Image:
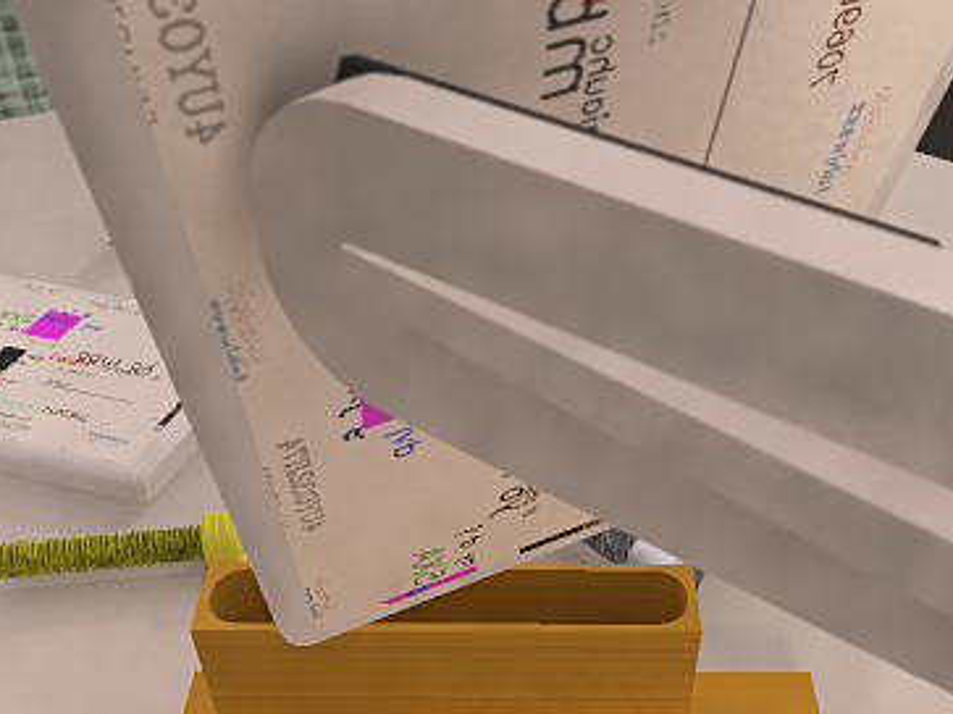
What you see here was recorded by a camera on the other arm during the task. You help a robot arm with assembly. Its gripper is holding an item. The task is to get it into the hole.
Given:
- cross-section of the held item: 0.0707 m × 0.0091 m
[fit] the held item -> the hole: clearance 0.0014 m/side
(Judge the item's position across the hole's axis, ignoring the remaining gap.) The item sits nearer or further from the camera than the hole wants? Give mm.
Nearer, 6 mm.
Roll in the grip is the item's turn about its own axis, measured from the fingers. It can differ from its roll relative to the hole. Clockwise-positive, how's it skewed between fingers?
+25°
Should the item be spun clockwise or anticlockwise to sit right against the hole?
clockwise
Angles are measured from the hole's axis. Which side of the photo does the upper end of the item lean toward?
The right.
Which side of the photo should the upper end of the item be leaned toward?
The left.
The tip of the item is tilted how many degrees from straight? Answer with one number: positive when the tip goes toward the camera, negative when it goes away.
-24°
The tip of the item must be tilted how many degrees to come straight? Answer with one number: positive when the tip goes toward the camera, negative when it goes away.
+24°
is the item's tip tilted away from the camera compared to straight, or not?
yes
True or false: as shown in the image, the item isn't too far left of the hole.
True
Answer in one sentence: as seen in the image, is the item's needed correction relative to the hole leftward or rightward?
Its needed correction is leftward.
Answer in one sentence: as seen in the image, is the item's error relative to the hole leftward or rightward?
Its error is rightward.
